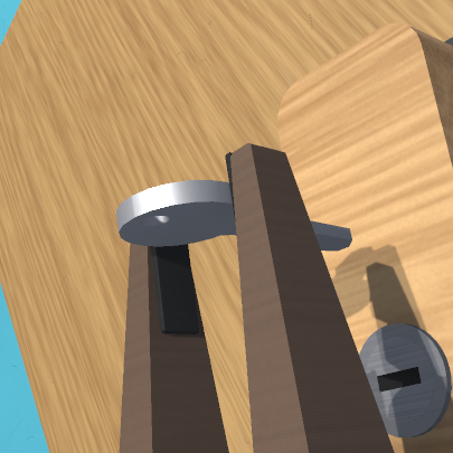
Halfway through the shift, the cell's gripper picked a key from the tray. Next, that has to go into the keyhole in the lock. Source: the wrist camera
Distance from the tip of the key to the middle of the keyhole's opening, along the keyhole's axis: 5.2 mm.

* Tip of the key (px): (342, 243)
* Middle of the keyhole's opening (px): (398, 379)
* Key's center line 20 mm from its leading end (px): (270, 230)
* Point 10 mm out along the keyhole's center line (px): (360, 379)
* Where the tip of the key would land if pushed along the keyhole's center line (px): (360, 246)
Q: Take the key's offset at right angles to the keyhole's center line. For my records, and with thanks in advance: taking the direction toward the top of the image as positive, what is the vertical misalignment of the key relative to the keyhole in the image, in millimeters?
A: +22.5 mm
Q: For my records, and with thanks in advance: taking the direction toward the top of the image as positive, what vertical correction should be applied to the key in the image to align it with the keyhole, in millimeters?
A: -22.5 mm
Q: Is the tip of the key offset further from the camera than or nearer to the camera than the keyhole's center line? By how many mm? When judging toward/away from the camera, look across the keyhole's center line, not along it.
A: 9.7 mm further
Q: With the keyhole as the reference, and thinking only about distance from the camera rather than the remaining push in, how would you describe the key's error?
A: Further from the camera than the target
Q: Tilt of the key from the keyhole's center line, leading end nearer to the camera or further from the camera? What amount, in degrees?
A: 6.6° further
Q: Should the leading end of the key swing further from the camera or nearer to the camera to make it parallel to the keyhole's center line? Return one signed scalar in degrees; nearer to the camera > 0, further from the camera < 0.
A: 6.6
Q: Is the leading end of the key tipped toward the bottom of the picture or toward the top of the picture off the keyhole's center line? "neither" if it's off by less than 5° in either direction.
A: neither
